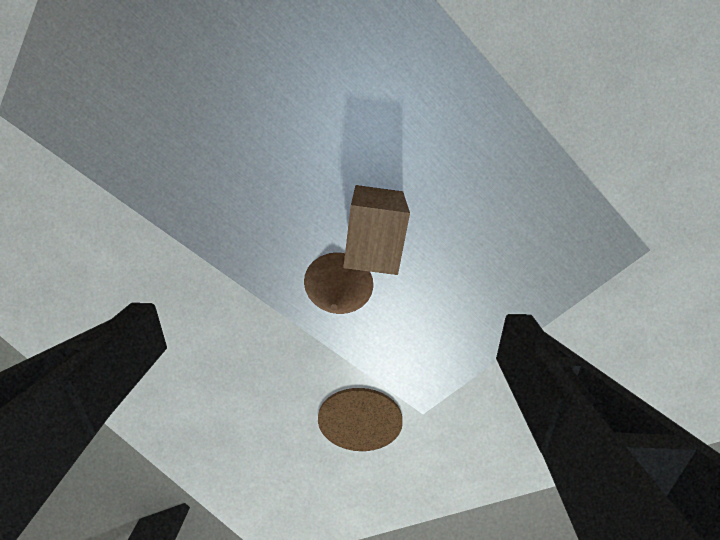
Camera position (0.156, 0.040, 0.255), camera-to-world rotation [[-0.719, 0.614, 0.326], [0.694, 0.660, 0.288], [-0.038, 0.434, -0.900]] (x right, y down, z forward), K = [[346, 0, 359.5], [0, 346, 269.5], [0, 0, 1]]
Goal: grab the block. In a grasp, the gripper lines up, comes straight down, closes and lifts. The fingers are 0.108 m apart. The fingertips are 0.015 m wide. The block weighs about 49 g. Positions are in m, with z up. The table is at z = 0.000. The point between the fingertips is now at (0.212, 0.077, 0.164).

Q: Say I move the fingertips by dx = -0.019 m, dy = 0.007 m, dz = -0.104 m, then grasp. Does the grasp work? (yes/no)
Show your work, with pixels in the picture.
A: Open fingertips: (289, 212) and (476, 216)
Their height above the table: 0.061 m
Way in: clear.
Between the pads: nothing. They close 0.005 m short of it.
Answer: no
